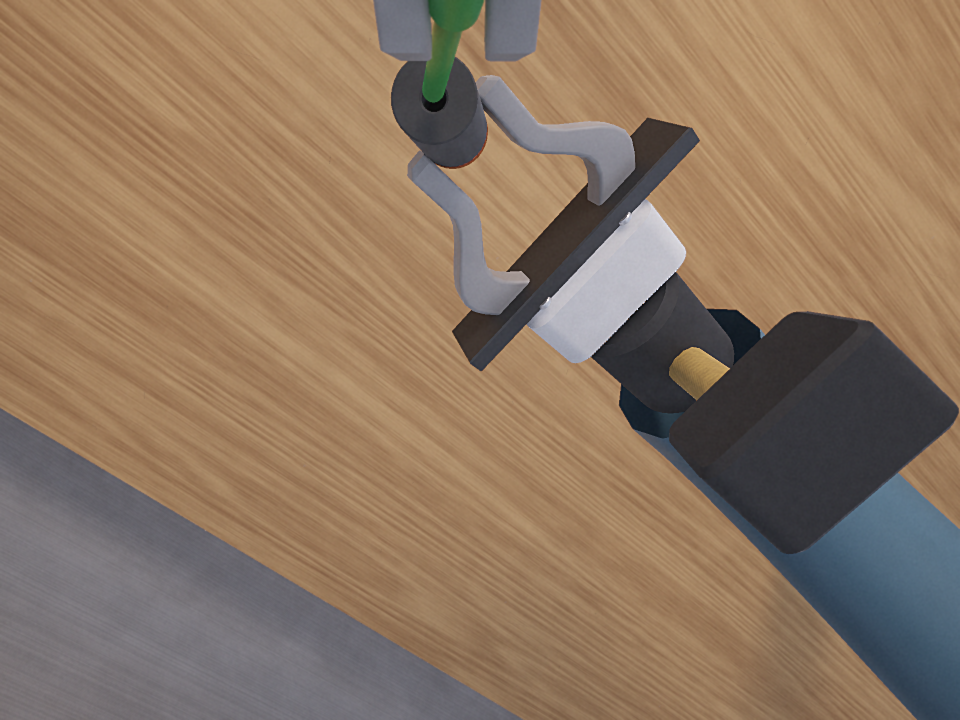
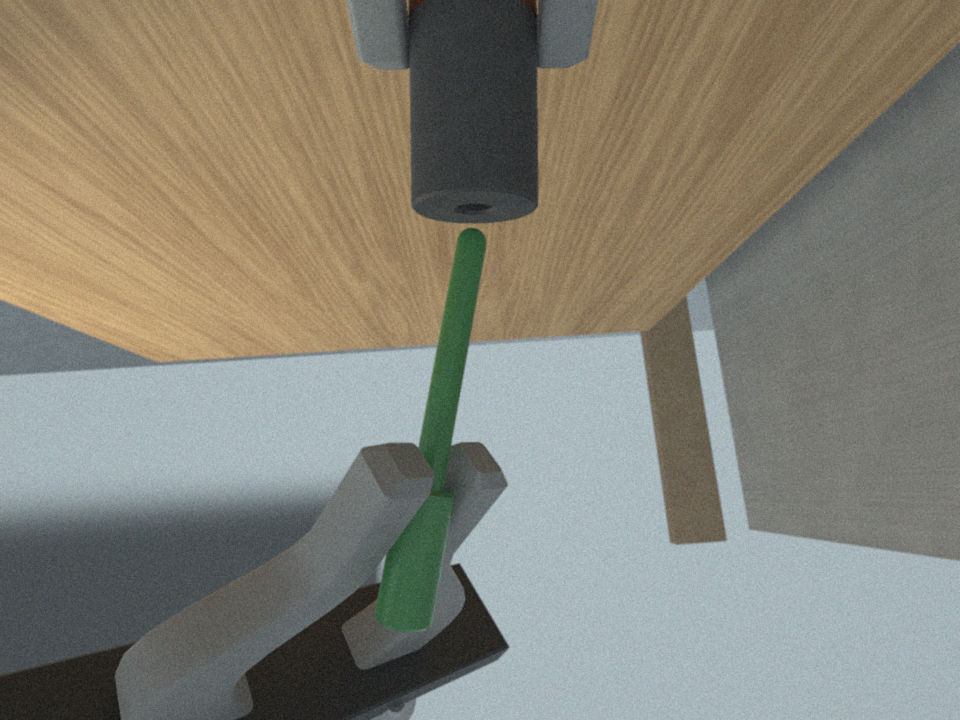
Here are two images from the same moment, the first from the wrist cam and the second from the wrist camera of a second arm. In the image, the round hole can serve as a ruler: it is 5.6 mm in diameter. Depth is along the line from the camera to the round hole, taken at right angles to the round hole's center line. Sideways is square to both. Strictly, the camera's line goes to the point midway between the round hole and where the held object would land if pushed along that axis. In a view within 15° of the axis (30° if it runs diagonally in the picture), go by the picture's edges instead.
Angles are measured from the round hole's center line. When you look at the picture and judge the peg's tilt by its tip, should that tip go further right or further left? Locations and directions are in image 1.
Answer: The tip should go further right.
